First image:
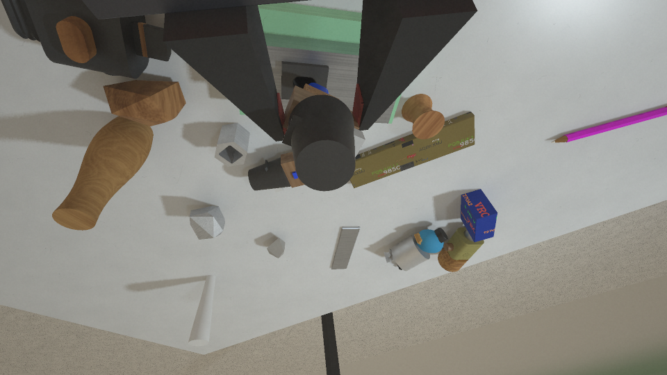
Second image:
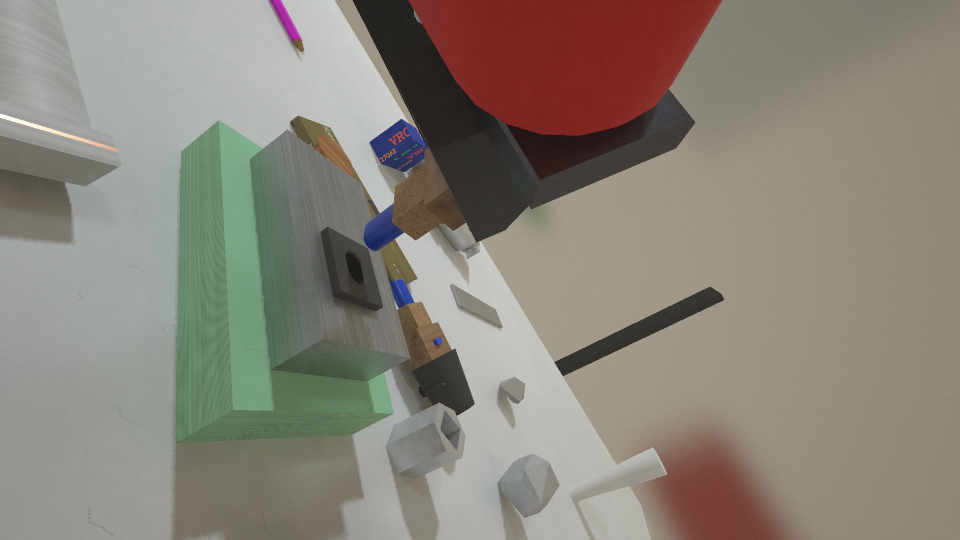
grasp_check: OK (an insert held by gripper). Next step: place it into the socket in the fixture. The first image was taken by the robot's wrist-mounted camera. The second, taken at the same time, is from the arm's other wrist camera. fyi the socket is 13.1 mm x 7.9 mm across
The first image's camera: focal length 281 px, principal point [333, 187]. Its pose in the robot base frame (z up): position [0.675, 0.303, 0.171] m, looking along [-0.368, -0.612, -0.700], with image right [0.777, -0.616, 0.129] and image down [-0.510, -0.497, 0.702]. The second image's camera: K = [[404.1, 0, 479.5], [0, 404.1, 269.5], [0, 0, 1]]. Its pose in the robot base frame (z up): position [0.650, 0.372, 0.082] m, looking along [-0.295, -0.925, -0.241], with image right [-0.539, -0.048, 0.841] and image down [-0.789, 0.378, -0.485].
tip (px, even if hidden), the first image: [317, 91]
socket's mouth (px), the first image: [304, 84]
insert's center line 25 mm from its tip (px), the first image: [319, 106]
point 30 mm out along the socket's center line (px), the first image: [307, 110]
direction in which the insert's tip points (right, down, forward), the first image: [-0.08, -0.59, 0.81]
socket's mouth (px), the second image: [356, 267]
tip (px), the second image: [372, 237]
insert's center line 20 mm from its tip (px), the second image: [413, 206]
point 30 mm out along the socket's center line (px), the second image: [425, 223]
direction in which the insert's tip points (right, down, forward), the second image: [-0.79, 0.47, 0.40]
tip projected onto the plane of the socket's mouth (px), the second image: [350, 251]
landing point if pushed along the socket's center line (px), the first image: [316, 83]
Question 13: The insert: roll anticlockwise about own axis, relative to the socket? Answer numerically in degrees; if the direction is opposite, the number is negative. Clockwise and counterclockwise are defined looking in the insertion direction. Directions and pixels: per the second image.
-18.6
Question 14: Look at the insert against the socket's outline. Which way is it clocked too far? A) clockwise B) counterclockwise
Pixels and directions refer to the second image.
A
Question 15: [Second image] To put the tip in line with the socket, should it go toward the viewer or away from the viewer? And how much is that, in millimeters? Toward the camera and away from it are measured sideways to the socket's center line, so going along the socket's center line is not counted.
4 mm toward
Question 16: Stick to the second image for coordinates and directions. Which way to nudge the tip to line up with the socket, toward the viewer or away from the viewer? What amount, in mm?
4 mm toward
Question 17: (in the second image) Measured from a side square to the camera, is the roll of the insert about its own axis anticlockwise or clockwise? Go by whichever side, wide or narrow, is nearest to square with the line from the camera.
anticlockwise
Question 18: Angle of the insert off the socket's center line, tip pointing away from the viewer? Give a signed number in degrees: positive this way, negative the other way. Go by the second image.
9.2
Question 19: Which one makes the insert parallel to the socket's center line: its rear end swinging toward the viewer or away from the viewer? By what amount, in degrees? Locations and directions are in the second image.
9.2° away
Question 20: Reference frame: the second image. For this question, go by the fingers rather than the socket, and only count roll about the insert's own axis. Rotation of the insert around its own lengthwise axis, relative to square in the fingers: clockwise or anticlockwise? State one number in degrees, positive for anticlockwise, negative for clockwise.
-30.0
